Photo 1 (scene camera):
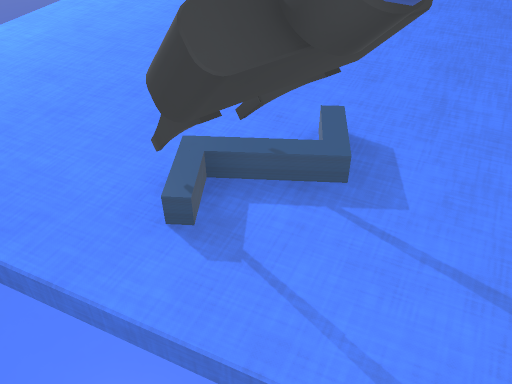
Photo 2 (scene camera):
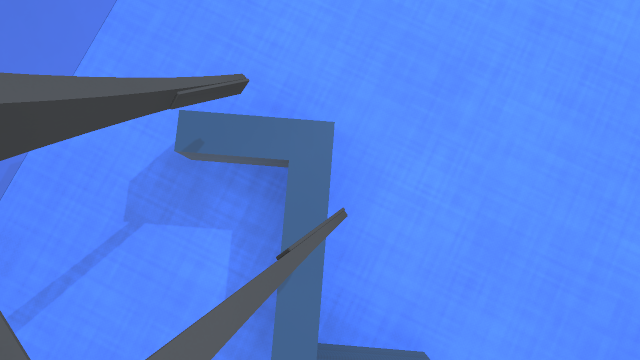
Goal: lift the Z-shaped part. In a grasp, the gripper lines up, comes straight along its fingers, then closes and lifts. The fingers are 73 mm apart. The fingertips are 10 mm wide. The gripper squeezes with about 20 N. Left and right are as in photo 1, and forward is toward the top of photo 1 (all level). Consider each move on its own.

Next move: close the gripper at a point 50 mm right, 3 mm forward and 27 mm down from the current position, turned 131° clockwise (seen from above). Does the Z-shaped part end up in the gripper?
Yes.

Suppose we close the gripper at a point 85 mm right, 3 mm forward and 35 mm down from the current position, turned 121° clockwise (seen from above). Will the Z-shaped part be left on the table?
No.

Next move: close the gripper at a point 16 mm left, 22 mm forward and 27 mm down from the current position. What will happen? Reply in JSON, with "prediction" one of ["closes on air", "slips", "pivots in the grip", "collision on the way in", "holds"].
{"prediction": "slips"}

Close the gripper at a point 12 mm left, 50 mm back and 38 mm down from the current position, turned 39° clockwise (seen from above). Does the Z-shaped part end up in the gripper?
Yes

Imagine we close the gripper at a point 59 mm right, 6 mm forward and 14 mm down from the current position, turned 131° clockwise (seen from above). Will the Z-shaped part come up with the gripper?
No.

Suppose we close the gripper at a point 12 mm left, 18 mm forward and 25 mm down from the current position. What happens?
It slips out of the fingers as they lift.

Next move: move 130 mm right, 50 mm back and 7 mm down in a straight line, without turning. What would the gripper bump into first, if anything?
Nothing

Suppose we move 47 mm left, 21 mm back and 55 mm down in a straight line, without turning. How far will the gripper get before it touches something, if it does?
About 22 mm

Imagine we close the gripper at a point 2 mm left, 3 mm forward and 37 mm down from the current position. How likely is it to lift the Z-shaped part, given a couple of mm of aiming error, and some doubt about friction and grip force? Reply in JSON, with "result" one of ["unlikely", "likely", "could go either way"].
{"result": "unlikely"}

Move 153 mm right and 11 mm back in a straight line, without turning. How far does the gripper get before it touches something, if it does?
All the way

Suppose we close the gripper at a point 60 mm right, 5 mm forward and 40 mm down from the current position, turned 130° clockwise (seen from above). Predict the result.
It's held firmly, and lifts cleanly.

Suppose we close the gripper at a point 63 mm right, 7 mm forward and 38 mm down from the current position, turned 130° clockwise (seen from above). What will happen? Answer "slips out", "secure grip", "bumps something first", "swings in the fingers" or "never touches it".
secure grip

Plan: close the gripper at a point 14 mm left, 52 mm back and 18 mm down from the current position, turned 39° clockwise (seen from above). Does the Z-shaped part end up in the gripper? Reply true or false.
true
